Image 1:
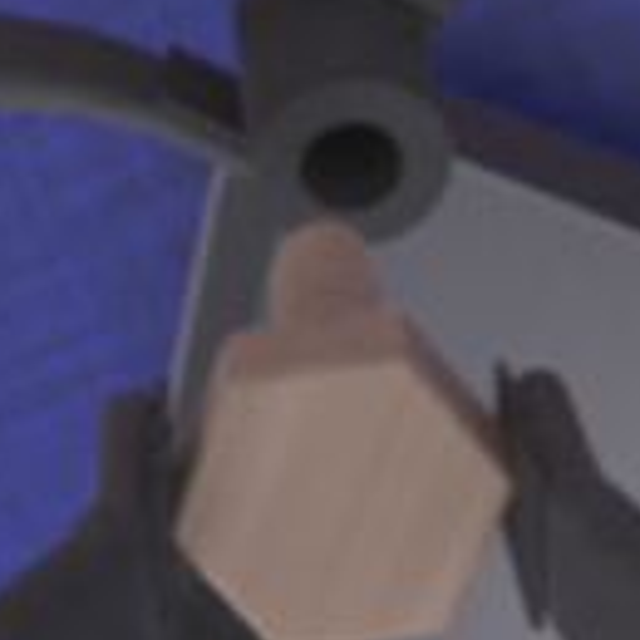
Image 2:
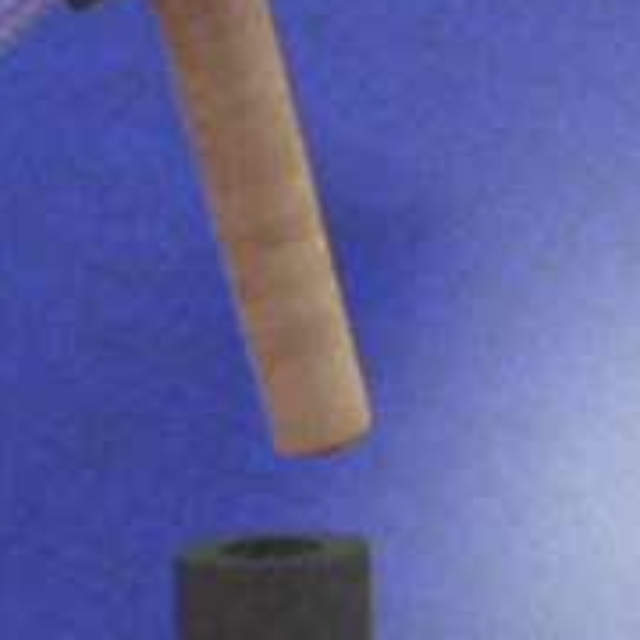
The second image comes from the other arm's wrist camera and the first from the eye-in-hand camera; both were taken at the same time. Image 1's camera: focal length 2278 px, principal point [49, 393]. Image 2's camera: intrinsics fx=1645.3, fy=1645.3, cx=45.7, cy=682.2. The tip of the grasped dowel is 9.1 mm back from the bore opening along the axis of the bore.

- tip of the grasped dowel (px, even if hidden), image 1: [324, 267]
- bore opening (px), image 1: [351, 167]
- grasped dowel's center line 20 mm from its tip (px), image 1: [329, 350]
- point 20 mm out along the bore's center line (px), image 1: [378, 307]
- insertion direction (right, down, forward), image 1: [0.00, -0.62, 0.78]
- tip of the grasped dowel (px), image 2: [323, 438]
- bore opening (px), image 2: [269, 547]
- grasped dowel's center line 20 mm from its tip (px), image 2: [261, 206]
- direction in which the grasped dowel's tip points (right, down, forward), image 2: [0.31, 0.85, 0.42]
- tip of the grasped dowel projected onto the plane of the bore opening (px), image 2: [326, 546]
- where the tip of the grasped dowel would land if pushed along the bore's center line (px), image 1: [314, 205]

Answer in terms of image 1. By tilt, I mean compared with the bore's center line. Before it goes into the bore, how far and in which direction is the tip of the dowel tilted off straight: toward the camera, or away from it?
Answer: 18.2° away from the camera

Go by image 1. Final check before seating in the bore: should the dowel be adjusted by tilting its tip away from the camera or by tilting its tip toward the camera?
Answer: It should be adjusted by tilting its tip 18.2° toward the camera.

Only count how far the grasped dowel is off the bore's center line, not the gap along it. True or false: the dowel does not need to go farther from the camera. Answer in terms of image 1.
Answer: True

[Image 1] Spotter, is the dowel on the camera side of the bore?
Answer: No

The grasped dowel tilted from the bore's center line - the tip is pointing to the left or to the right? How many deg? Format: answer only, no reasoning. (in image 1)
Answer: 1.3° right

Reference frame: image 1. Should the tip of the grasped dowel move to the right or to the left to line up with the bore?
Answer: right

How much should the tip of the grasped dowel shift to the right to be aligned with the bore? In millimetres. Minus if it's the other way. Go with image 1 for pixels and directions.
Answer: 4

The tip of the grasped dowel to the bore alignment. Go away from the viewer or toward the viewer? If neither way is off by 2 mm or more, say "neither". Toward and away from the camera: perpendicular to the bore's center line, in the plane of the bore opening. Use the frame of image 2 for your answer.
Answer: neither

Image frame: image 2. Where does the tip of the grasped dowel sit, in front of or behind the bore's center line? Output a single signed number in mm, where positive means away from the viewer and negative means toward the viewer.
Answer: -1
